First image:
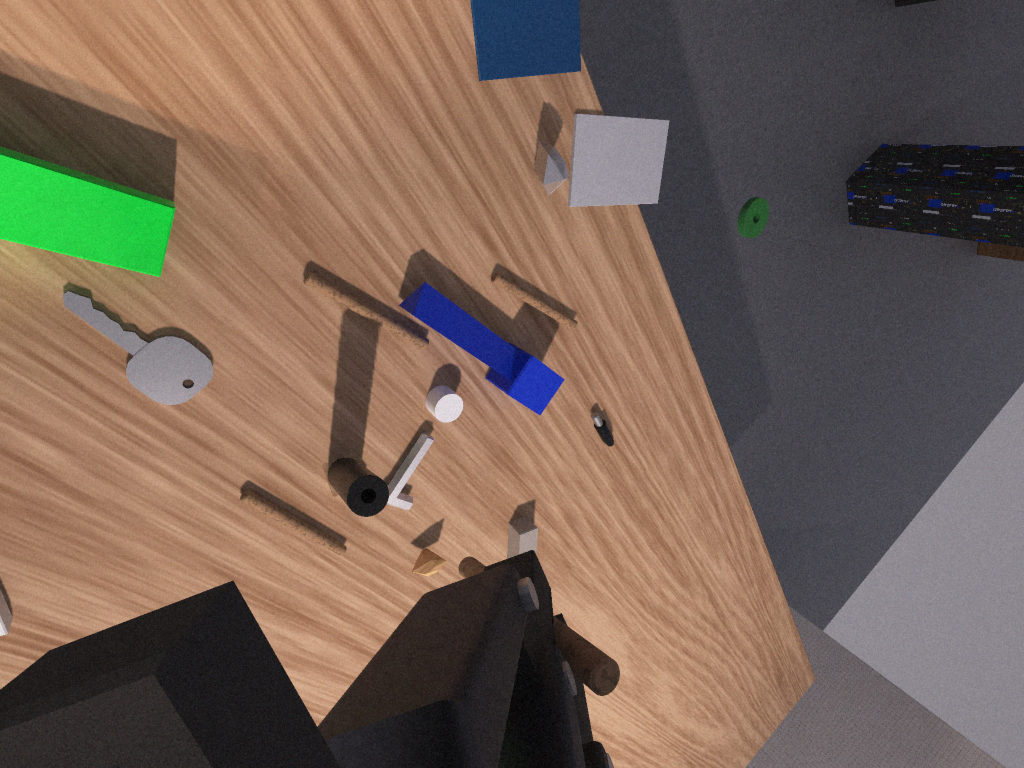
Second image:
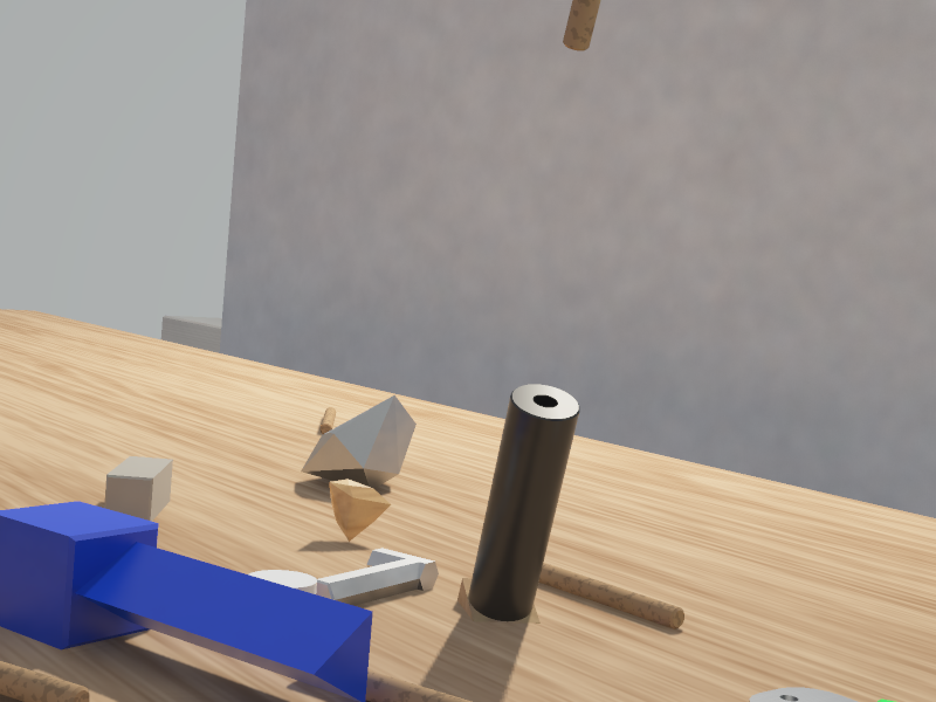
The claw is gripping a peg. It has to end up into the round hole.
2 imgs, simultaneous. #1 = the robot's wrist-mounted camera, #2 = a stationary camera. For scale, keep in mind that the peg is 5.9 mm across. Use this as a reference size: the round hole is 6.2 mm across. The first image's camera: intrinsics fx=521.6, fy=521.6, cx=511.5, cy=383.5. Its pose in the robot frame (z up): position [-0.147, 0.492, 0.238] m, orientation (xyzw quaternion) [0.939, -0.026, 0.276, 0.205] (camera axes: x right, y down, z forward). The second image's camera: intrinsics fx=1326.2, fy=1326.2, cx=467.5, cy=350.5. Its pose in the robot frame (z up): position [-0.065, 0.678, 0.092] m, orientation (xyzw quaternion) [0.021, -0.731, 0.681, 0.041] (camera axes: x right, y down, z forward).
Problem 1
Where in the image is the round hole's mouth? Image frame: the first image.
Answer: [368, 496]
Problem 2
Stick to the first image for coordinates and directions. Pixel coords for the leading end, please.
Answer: [467, 566]
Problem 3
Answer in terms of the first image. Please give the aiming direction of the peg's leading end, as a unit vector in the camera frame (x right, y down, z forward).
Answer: [-0.41, 0.05, 0.91]
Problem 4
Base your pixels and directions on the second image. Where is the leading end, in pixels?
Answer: [575, 47]
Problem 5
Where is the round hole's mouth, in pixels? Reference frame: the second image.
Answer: [545, 401]
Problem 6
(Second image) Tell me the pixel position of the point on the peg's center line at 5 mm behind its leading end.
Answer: [580, 24]
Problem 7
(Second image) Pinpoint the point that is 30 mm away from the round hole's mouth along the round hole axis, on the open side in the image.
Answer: [570, 289]
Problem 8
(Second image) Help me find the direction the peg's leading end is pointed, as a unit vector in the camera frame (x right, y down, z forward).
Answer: [-0.20, 0.85, 0.50]
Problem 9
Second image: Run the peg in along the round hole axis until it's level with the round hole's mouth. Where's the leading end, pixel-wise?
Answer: [505, 382]
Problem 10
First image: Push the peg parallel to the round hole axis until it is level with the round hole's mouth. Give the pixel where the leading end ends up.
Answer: [394, 505]
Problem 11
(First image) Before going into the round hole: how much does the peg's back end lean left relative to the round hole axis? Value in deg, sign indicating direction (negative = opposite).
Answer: 2
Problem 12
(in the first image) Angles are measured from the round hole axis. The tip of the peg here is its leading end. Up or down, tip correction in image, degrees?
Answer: Up 3°
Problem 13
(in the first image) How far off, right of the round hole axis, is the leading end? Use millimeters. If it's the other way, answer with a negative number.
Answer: 10.6
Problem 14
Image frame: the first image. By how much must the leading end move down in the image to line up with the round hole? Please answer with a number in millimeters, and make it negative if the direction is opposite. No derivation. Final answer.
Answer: -4.8
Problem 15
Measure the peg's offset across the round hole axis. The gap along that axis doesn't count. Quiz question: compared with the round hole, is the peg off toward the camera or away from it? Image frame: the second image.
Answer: Away from it
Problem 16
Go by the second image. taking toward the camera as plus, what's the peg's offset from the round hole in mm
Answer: -5.2 mm
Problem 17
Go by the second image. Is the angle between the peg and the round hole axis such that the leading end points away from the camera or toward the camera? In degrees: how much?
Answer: away, 3°
